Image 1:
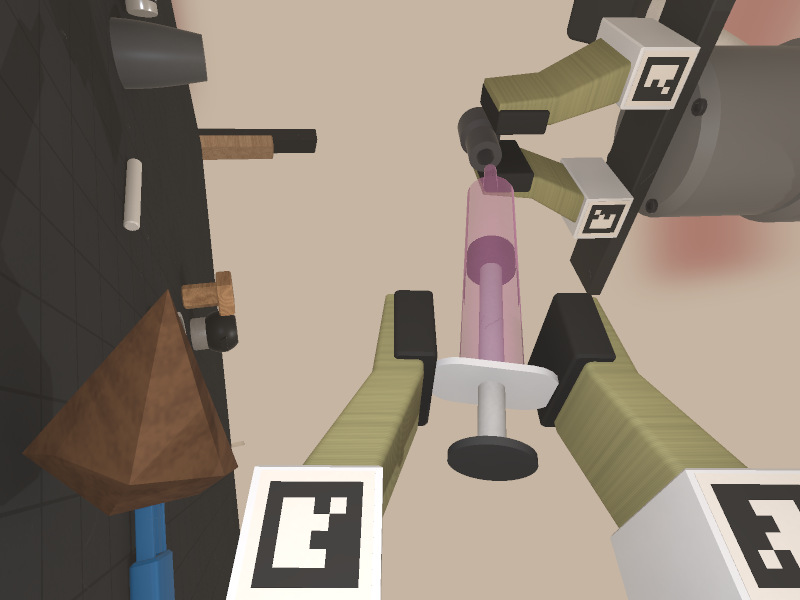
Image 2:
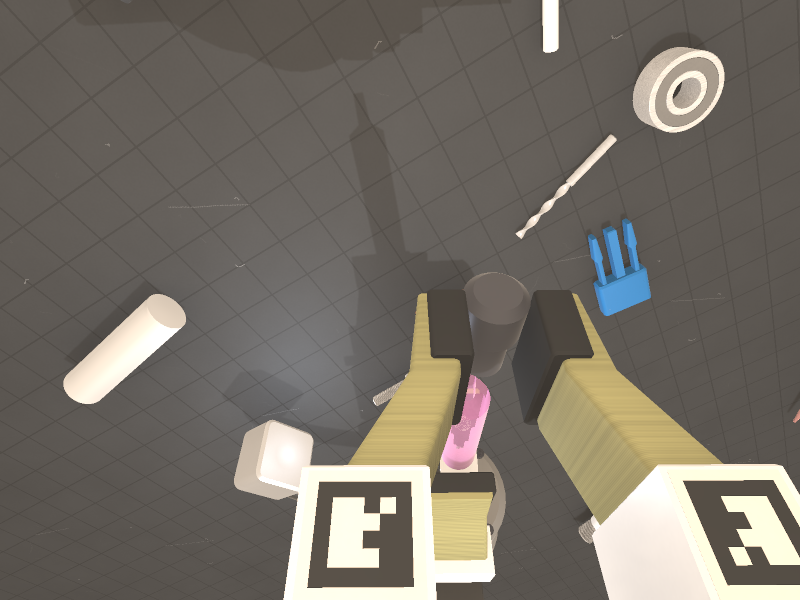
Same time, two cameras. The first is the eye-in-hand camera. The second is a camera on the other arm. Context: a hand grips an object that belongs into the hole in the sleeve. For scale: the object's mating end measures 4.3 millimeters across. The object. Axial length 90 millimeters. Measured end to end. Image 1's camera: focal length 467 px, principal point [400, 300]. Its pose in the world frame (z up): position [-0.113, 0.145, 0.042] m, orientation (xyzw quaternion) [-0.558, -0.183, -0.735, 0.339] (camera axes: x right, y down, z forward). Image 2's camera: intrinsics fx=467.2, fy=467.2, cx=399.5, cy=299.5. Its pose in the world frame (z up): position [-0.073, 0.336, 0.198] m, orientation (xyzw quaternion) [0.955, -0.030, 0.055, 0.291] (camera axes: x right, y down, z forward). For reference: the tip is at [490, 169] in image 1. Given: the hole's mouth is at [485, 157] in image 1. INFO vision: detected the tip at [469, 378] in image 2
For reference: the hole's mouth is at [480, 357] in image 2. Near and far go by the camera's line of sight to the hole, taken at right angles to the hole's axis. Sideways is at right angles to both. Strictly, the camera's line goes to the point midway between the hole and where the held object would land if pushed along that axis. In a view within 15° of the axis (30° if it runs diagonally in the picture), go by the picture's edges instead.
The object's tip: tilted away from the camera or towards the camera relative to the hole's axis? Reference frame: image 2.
towards

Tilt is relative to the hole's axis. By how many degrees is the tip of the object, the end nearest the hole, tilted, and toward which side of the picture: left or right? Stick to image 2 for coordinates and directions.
2° to the left

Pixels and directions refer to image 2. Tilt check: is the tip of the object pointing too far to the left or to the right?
left
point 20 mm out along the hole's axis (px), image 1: [495, 191]
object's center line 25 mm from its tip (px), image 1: [490, 223]
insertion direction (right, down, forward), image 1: [-0.01, -0.70, 0.71]
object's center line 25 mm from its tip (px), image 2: [464, 411]
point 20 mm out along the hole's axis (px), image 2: [469, 398]
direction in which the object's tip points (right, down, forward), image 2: [-0.07, -0.53, -0.85]
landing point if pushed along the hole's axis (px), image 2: [474, 357]
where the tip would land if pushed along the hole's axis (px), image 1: [485, 153]

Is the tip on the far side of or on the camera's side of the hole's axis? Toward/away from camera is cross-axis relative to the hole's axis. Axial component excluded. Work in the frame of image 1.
camera's side

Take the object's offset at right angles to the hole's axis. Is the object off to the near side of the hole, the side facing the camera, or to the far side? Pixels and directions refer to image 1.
near
